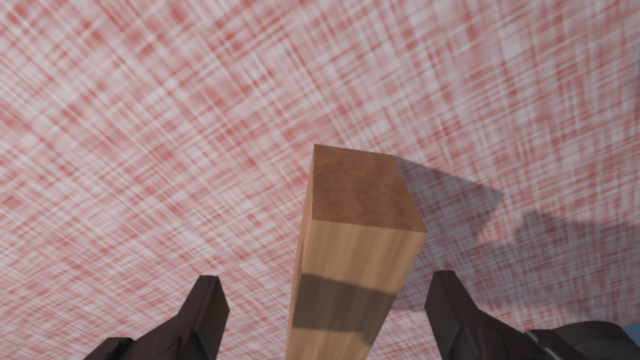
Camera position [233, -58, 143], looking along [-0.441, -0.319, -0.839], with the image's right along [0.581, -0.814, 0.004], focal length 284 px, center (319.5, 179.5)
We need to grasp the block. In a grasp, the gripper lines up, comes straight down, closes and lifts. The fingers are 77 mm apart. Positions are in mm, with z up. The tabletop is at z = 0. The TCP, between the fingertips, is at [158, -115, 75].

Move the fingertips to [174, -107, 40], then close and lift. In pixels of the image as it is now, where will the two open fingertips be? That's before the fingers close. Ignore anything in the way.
[246, 199] and [418, 195]

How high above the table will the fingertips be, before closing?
40 mm

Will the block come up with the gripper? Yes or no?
Yes
